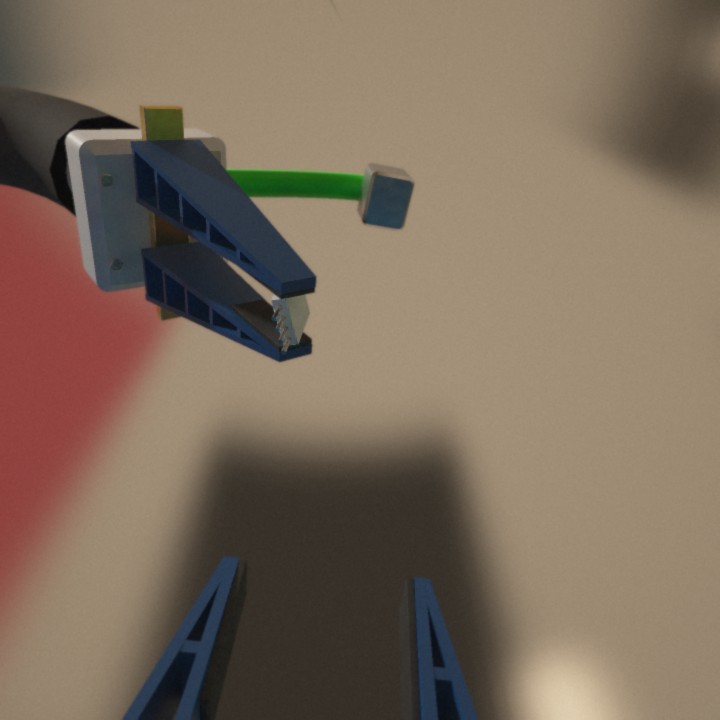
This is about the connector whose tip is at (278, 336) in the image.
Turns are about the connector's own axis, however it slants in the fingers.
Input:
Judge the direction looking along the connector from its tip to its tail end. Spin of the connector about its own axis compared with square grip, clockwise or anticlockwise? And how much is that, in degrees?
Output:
16.1 degrees anticlockwise
